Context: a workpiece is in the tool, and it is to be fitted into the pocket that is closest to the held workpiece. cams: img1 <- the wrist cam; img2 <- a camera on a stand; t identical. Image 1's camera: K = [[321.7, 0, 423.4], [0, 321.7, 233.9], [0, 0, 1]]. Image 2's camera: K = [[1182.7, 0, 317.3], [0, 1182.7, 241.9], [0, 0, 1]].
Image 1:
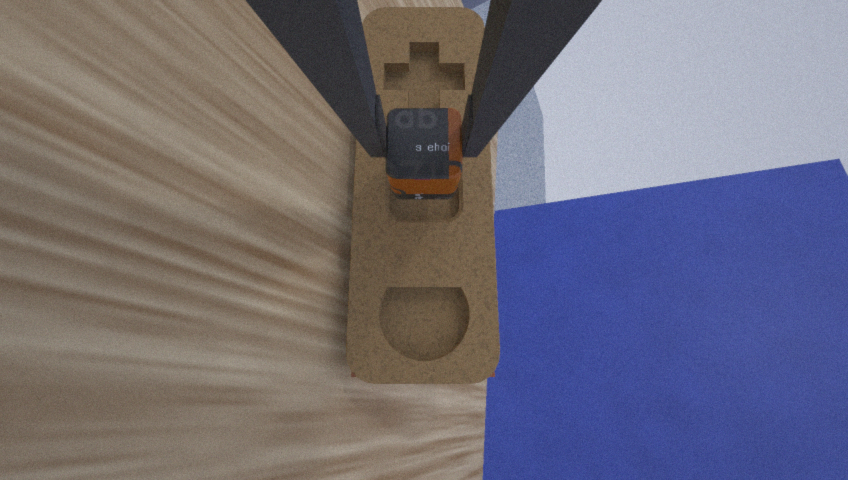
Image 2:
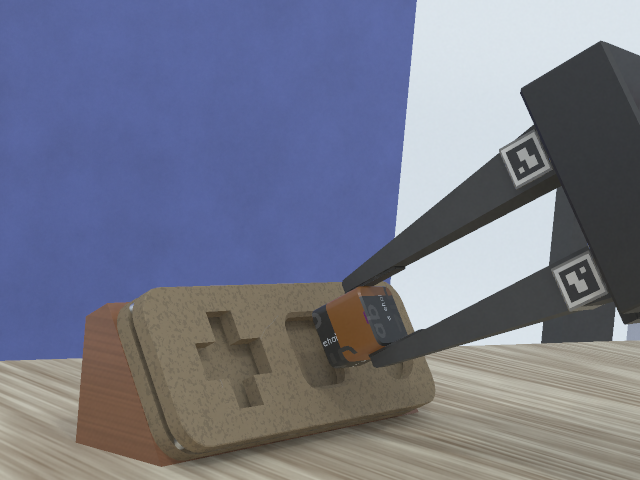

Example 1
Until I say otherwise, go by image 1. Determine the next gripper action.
Shift the workpiece 0.0022 m towards the camera. Then push it straight in.
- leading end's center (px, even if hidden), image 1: (424, 170)
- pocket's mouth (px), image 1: (424, 185)
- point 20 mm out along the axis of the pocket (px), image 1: (424, 167)
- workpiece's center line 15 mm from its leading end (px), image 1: (423, 155)
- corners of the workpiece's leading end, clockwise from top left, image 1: (395, 143), (452, 143), (453, 198), (394, 198)
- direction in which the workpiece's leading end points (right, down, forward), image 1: [0.00, 0.18, 0.98]
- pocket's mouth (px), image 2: (318, 349)
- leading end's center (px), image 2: (336, 338)
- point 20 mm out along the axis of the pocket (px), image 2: (353, 331)
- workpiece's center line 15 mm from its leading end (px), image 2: (363, 325)
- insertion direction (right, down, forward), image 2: [-0.74, 0.43, 0.51]
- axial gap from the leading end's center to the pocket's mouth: 0.0119 m
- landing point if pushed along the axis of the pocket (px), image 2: (315, 349)
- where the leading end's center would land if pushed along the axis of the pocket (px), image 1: (424, 180)
